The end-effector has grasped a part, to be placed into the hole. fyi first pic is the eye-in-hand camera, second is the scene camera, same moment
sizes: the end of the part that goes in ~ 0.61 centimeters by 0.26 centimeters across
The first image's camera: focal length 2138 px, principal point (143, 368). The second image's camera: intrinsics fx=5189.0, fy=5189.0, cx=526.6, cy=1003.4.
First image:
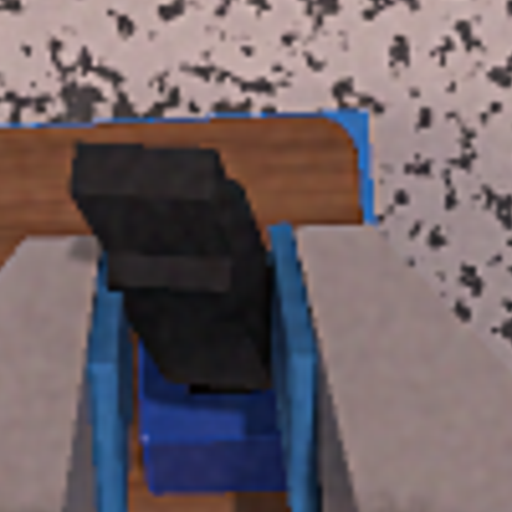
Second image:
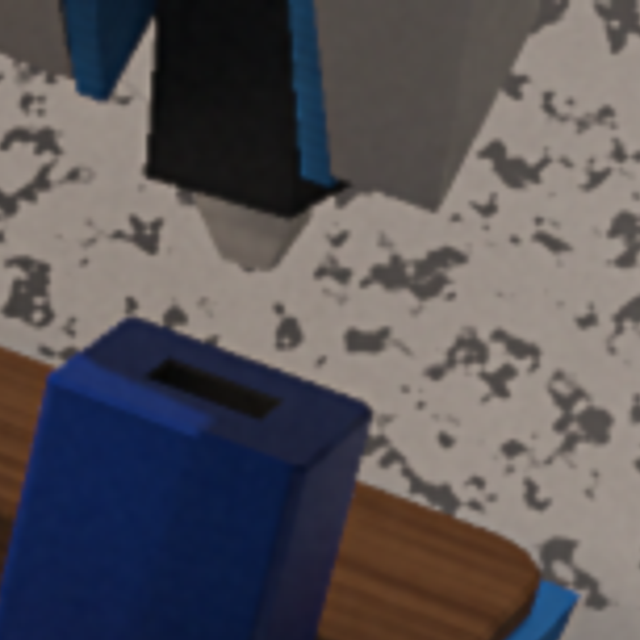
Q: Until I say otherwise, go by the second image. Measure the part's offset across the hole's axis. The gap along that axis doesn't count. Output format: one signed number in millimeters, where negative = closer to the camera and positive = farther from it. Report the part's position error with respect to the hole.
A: -1.3

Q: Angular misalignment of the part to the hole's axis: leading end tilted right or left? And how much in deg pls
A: right, 9°

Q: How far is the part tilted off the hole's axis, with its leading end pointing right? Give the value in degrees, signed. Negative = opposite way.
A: 9

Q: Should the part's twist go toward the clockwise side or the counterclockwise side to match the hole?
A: counterclockwise

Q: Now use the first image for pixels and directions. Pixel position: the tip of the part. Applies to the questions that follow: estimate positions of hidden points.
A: (233, 354)

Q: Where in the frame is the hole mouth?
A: (226, 373)

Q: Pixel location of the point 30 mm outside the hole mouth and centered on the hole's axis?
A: (224, 251)

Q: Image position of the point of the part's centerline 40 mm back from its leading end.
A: (155, 197)

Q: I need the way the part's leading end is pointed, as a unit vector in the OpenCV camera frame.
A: [0.18, 0.28, 0.94]

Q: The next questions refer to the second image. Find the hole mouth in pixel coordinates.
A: (214, 388)

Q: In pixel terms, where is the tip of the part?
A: (249, 263)

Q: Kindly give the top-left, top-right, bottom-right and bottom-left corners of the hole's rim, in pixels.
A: (149, 377), (171, 359), (279, 400), (258, 418)

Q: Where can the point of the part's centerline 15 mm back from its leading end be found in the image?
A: (269, 10)

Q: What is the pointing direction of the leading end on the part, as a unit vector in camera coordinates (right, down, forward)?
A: [-0.10, 0.87, 0.49]

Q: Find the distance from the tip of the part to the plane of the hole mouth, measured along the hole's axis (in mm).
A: 8.6 mm

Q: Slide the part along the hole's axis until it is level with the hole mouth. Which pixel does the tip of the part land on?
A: (216, 398)

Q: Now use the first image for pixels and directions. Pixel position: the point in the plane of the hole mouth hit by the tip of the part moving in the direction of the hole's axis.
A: (233, 385)

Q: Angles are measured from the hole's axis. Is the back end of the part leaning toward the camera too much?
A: Yes

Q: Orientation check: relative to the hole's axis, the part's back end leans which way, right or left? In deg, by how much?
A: left, 8°

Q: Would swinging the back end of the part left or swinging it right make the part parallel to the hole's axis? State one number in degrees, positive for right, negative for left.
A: 8
